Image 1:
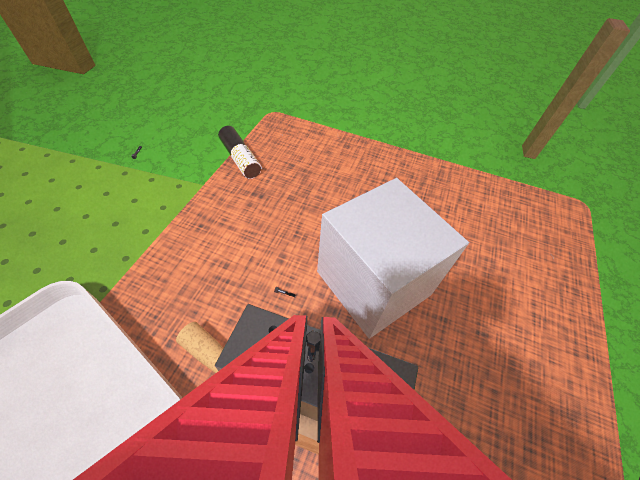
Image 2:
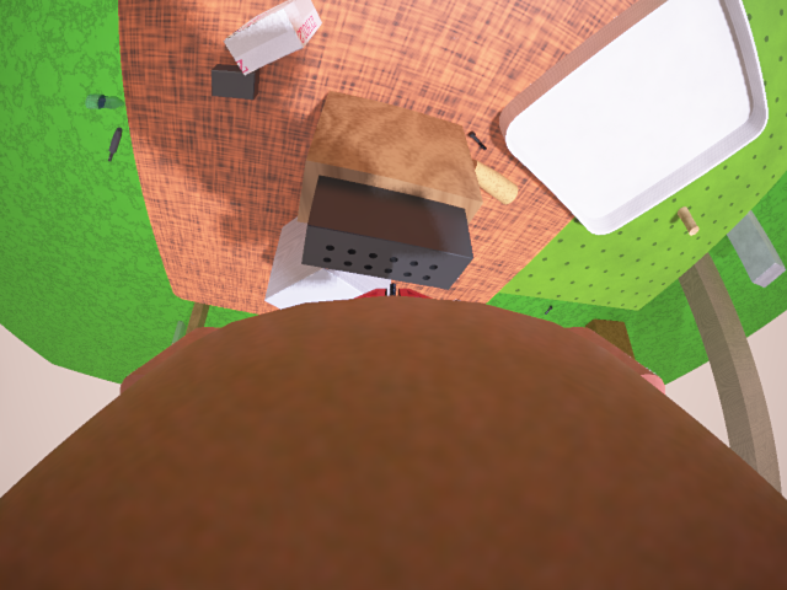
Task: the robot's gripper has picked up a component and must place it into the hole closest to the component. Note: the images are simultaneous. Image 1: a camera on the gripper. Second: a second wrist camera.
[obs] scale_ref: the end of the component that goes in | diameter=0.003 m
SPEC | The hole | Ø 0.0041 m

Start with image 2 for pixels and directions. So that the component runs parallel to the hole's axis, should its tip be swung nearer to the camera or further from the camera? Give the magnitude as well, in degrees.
4° further
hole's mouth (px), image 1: (309, 368)
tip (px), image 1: (311, 357)
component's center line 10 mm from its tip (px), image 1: (312, 347)
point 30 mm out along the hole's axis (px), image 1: (311, 343)
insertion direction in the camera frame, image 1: [-0.06, 0.58, 0.81]
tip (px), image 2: (392, 284)
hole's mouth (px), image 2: (393, 259)
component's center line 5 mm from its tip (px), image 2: (392, 294)
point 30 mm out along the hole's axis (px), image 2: (393, 316)
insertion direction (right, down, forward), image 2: [0.00, -0.83, 0.55]
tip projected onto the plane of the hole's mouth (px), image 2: (393, 259)
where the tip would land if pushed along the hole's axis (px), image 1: (310, 368)

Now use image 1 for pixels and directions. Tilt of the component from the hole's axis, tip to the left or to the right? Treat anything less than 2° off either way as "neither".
neither
